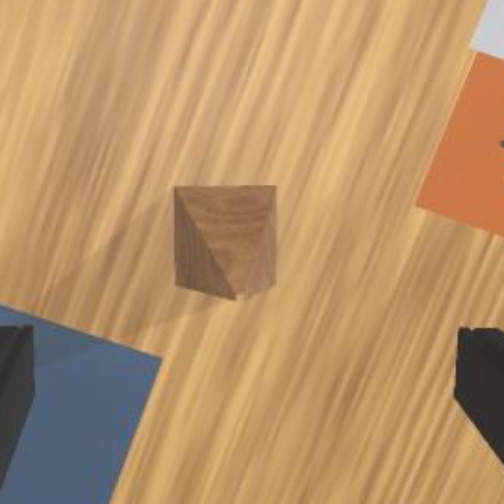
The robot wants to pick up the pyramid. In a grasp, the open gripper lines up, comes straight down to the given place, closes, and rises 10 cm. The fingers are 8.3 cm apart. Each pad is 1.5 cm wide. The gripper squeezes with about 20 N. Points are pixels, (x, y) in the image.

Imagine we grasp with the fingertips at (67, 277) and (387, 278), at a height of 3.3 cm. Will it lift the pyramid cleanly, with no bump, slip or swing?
Yes
